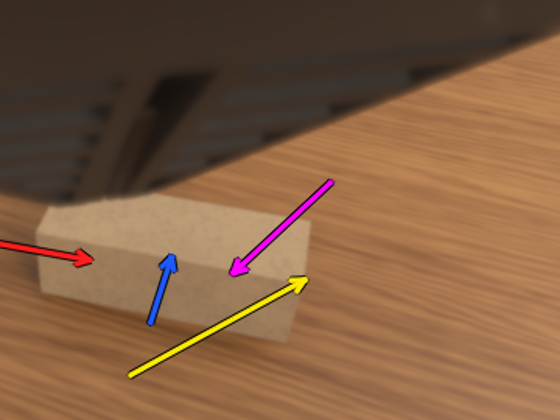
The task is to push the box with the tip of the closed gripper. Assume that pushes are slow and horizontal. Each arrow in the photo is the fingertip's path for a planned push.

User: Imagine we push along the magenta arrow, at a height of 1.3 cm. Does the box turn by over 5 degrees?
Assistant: Yes
